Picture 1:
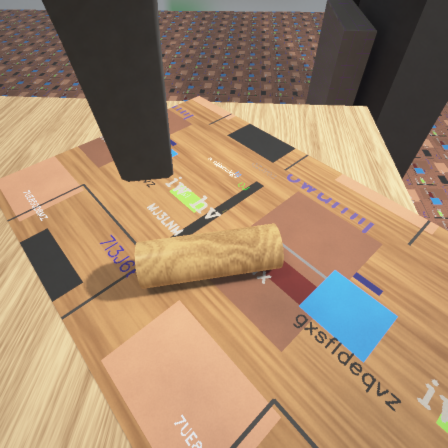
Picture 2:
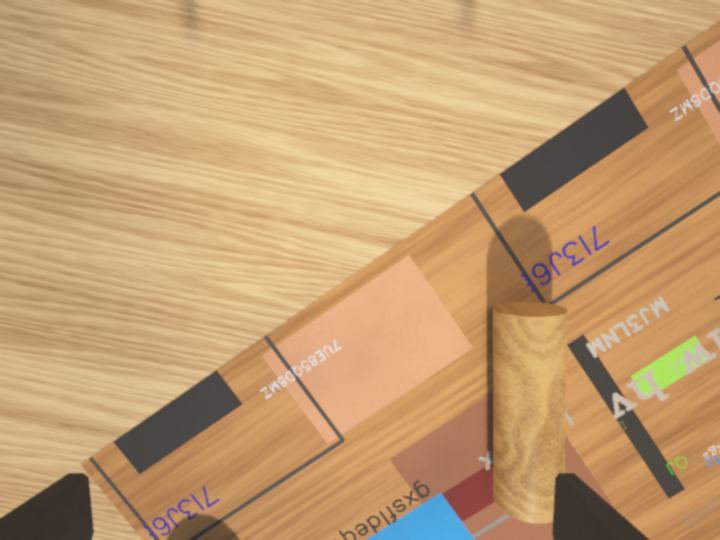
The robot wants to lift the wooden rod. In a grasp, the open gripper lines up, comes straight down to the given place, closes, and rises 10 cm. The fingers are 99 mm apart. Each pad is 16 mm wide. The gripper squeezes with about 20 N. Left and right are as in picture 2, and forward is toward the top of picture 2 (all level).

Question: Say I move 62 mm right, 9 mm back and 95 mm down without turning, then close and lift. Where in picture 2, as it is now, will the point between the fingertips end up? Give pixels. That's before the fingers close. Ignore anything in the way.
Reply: [485, 378]

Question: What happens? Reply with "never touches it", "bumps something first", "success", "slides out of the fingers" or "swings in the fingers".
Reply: success

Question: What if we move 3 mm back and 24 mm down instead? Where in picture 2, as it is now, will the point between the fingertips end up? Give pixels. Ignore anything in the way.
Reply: [330, 458]

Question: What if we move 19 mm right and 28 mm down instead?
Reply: [401, 439]

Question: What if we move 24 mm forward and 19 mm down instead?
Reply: [327, 364]

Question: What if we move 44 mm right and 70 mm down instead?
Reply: [456, 380]

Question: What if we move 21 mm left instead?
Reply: [224, 504]

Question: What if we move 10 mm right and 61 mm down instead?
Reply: [366, 389]

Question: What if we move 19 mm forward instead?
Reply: [319, 421]
